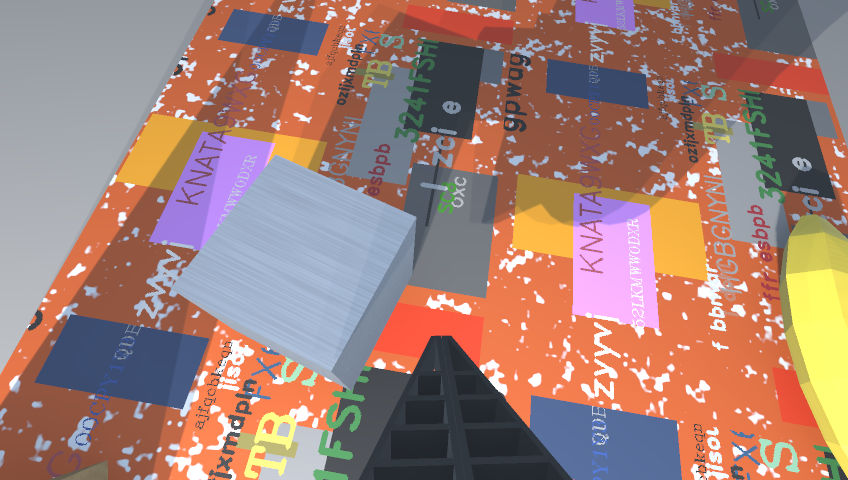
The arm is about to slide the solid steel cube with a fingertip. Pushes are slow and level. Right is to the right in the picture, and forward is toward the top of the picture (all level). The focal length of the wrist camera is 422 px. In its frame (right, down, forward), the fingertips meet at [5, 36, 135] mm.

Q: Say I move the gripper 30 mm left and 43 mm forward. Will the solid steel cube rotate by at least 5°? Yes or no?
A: Yes
